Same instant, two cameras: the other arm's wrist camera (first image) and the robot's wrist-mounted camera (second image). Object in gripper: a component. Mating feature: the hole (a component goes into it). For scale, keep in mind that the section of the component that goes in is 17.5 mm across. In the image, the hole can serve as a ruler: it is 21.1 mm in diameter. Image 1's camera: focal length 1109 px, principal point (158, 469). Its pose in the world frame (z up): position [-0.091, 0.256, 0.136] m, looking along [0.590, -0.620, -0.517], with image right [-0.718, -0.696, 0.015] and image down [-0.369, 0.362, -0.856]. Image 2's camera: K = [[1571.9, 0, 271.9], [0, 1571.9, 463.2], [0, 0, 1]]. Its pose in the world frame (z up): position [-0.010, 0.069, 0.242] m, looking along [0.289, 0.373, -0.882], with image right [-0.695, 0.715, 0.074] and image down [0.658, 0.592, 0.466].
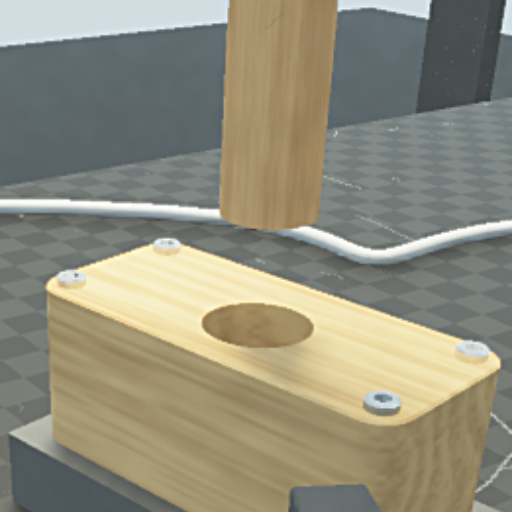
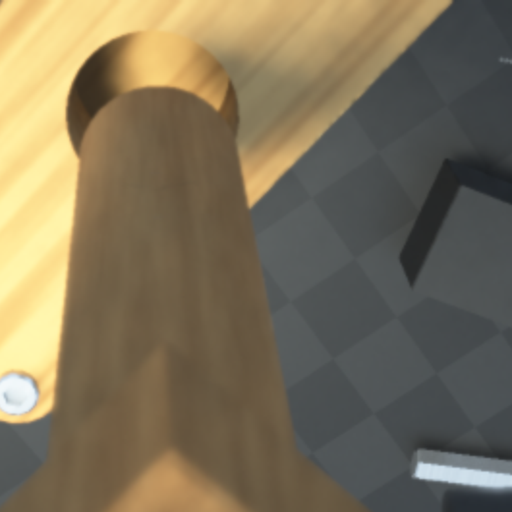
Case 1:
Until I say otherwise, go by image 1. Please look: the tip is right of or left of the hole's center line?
Right
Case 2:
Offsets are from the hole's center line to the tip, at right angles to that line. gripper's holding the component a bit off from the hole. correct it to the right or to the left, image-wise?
to the left
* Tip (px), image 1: (268, 213)
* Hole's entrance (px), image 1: (257, 324)
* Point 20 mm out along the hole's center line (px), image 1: (264, 220)
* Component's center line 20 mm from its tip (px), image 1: (276, 97)
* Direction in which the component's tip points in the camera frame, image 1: [-0.01, 0.85, 0.52]
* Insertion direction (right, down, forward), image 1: [-0.02, 0.86, 0.52]
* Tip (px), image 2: (159, 165)
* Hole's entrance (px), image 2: (152, 117)
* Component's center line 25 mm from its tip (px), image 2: (162, 243)
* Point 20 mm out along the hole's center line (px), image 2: (154, 166)
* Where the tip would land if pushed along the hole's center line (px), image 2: (157, 112)
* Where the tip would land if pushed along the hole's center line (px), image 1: (261, 325)
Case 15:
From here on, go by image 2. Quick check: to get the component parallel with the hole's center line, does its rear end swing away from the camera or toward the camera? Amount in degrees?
0°
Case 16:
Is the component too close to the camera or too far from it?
Too close
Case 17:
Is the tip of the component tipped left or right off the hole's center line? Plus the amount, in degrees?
0°
